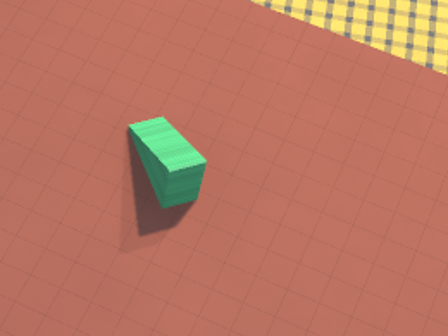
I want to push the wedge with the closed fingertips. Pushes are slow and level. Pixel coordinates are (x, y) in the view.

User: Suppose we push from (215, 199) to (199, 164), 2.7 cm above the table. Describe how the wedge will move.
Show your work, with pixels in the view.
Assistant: In the view, it goes mostly up.
The center of mass is at (169, 162). Projected to the push's height, it's at (172, 148).
The push's line passes right of the center of mass.
Pushing up, right of the center of mass, turns it counterclockwise.
Answer: It slides, and turns counterclockwise by about 20° (seen from above).
